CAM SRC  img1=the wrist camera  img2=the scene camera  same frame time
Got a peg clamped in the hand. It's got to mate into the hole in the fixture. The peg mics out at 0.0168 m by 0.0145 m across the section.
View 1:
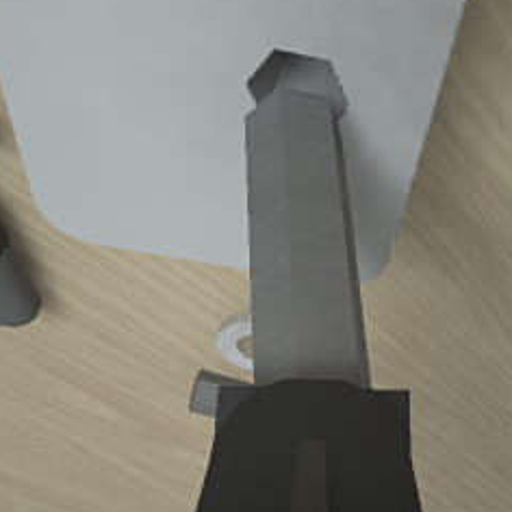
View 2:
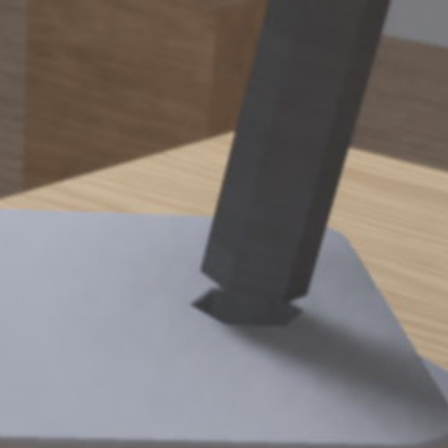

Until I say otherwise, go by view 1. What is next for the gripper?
Tilt the peg's tail end 9 deg left, pivoting on its tip. Twist it 8 deg counterclockwise, as seen from its tail end. Move the peg 3 mm towards the camera. Then guide it straight in.
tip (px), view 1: (294, 127)
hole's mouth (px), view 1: (298, 96)
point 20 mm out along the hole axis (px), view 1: (284, 180)
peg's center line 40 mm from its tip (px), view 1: (309, 317)
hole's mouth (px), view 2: (247, 306)
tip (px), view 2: (253, 283)
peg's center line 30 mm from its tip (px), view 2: (306, 87)
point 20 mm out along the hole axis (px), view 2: (260, 180)
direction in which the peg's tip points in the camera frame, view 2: [-0.22, 0.88, 0.43]
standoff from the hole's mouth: 5 mm
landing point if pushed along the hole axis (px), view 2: (250, 312)
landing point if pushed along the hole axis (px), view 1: (297, 108)

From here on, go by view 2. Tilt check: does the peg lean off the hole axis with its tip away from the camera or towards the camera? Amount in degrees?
towards, 3 deg

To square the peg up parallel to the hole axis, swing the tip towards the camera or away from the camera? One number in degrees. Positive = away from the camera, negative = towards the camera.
3
